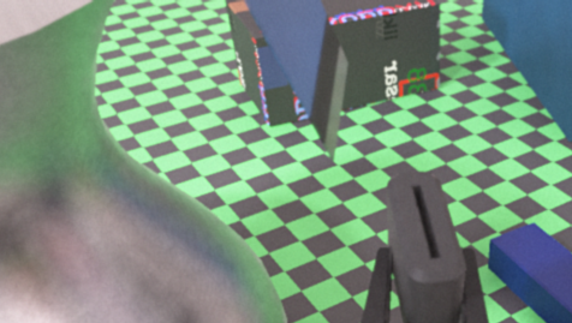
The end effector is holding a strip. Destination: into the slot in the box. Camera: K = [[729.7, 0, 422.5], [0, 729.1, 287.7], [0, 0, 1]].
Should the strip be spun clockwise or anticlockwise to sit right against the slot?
anticlockwise
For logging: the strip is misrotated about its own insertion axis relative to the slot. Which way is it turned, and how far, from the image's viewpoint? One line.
clockwise 16.1 degrees
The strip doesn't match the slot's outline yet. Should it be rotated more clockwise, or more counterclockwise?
It should be rotated more counterclockwise.
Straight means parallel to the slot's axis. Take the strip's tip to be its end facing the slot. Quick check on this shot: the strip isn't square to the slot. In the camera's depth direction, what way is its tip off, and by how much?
Away from the camera, 14.7°
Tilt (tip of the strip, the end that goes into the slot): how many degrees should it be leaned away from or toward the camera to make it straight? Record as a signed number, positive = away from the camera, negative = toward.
-14.7°
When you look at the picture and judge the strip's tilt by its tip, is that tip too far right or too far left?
The tip is too far right.
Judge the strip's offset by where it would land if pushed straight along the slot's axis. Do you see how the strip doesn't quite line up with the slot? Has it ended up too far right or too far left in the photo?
It's ended up too far left.
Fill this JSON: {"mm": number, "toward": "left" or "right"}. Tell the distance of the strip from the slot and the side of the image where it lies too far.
{"mm": 13.9, "toward": "left"}
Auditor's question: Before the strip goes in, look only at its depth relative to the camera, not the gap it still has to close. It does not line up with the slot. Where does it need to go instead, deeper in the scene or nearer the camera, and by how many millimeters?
Deeper in the scene, 4.6 mm
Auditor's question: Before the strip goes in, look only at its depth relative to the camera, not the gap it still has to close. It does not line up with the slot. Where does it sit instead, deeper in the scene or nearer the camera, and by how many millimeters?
Nearer the camera, 4.6 mm
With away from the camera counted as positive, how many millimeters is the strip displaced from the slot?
-4.6 mm
